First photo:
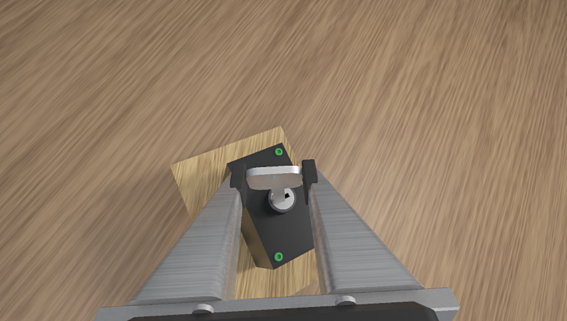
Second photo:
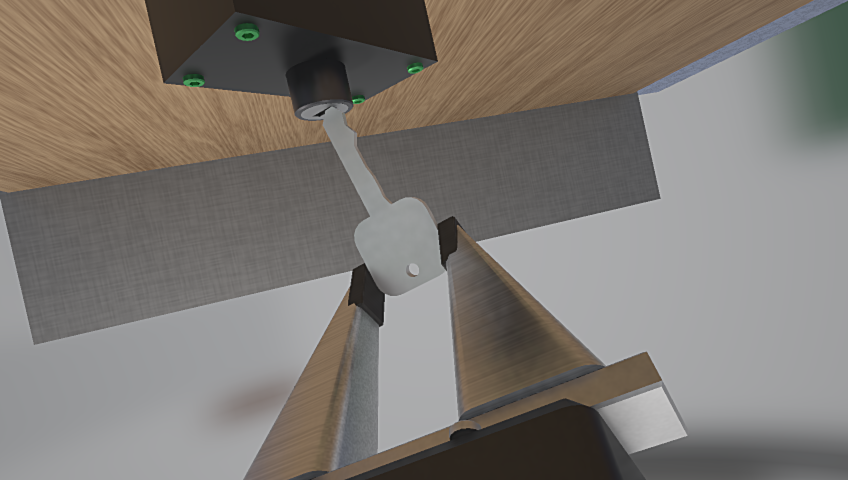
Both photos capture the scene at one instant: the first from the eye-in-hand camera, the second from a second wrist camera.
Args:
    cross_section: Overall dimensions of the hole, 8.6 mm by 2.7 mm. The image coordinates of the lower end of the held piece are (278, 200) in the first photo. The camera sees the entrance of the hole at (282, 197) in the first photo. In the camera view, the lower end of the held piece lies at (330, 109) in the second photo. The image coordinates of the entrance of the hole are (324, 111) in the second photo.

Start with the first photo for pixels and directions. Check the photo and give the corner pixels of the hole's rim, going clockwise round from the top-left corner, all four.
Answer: (275, 198), (288, 192), (290, 196), (277, 202)
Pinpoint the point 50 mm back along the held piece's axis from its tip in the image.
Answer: (274, 175)
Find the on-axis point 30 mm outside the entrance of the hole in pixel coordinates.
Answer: (297, 186)
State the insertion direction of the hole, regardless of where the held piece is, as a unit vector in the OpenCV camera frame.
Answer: [-0.24, 0.30, 0.92]
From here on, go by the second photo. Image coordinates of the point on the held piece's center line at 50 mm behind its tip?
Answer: (410, 262)
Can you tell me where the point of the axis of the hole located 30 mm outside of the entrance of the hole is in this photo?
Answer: (346, 210)
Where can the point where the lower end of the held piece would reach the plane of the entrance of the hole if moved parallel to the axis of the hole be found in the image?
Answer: (330, 107)
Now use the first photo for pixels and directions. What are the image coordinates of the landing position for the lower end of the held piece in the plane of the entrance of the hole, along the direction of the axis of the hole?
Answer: (278, 201)
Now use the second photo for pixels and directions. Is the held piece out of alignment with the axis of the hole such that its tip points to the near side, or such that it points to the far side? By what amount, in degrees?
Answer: Far side, 3.6 degrees
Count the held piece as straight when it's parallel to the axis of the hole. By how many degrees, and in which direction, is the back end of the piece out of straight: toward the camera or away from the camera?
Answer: 3.6°, toward the camera
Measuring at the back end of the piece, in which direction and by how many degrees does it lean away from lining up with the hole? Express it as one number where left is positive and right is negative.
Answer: -14.7°
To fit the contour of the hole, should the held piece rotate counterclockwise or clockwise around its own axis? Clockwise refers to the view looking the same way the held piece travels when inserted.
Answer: Counterclockwise
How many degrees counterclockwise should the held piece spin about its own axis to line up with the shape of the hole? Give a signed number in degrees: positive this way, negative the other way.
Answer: +23.2
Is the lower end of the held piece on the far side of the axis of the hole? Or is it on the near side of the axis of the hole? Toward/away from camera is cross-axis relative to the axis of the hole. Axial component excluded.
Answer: Near side
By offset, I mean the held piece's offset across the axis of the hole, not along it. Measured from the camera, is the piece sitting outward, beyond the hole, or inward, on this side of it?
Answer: Inward
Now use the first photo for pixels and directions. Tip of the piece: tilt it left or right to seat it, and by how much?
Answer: Left by 14.9°
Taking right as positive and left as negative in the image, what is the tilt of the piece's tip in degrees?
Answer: 14.9°
